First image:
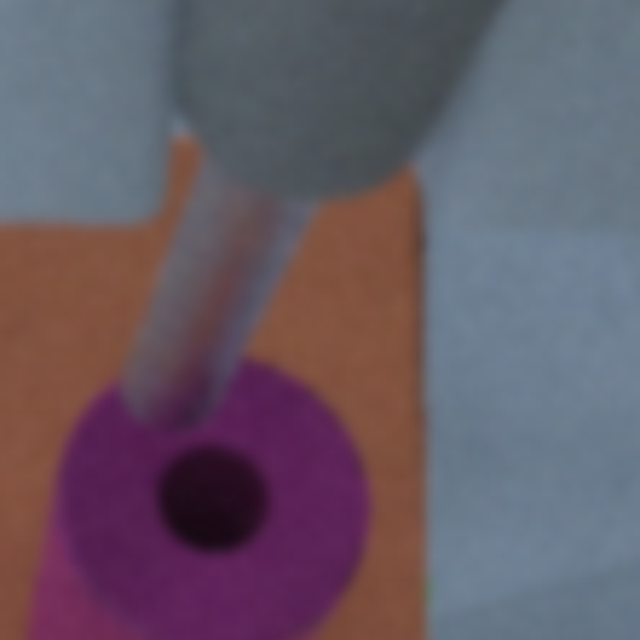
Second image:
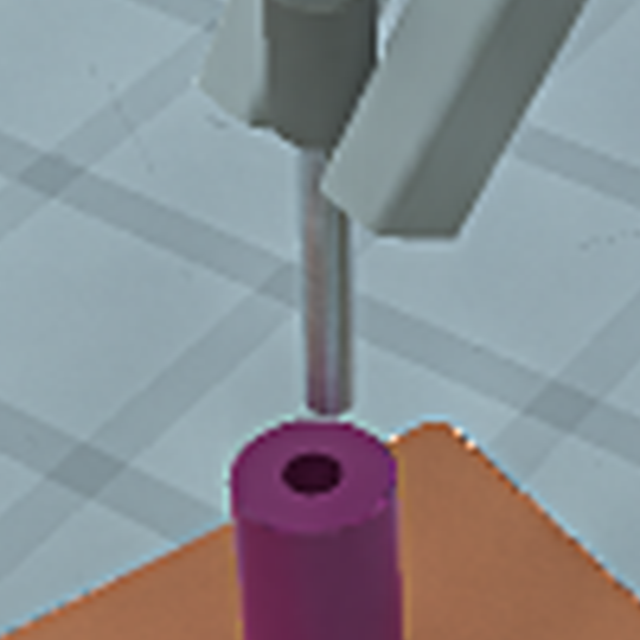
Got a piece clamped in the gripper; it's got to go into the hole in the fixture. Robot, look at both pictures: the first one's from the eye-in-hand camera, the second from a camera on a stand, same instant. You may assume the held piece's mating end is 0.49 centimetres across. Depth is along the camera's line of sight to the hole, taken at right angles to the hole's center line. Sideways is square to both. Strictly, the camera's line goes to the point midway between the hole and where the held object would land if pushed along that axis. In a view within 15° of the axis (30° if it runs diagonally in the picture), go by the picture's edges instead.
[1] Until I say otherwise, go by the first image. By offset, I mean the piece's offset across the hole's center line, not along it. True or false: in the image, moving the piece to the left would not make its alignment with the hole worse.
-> False

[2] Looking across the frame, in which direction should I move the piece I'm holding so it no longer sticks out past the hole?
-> To the right.

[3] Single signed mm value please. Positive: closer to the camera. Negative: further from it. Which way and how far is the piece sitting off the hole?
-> -3.2

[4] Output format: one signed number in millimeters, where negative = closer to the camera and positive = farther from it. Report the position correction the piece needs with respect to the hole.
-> -3.2

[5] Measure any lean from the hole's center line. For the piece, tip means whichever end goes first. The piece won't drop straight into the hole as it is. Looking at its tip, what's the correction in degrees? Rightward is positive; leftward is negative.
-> +2.4°
